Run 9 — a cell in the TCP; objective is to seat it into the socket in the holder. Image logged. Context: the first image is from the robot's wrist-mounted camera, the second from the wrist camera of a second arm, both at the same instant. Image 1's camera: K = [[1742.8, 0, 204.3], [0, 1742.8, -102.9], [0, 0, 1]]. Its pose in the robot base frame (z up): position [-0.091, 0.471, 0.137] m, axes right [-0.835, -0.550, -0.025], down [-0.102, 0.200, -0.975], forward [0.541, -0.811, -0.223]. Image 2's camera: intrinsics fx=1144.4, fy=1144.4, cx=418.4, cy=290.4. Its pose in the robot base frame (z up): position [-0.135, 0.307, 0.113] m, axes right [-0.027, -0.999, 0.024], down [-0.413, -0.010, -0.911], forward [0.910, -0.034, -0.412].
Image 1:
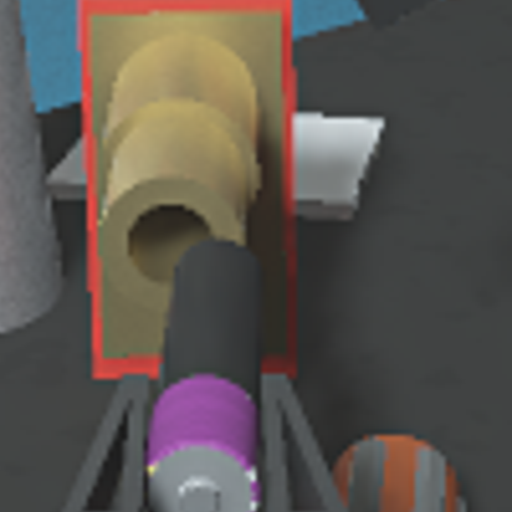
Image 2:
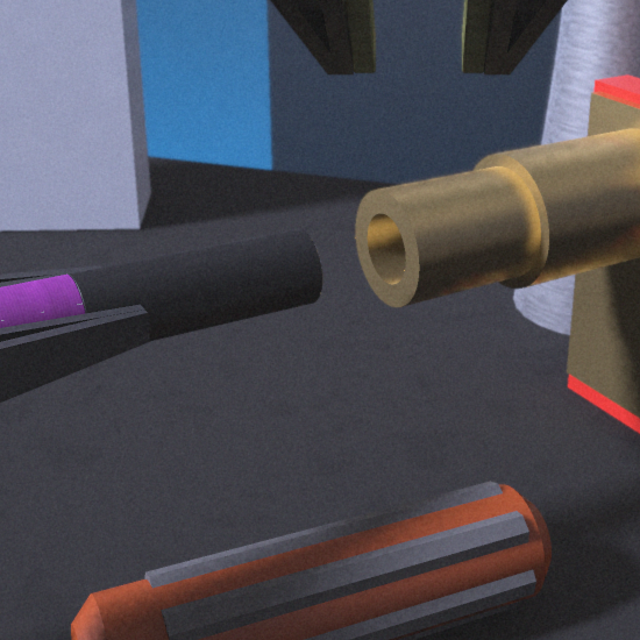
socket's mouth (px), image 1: (170, 244)
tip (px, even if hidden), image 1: (218, 279)
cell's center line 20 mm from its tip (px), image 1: (211, 364)
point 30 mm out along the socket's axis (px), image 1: (159, 361)
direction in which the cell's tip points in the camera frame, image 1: [0.05, -0.23, 0.97]
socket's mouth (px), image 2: (386, 249)
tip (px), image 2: (307, 265)
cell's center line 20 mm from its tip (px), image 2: (168, 295)
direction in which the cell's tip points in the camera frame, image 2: [0.85, -0.20, 0.49]
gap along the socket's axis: 17 mm
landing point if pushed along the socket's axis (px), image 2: (409, 242)
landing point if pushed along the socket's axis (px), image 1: (220, 219)

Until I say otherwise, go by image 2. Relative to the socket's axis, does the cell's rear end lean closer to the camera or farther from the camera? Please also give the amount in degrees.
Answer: 1 degree farther

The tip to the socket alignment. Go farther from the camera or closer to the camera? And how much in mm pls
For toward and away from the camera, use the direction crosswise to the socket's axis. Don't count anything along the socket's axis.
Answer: 7 mm farther

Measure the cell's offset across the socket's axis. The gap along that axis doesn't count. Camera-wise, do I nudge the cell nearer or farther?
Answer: farther

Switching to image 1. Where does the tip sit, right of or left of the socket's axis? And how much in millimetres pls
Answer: 6 mm right

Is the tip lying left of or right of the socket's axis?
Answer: right
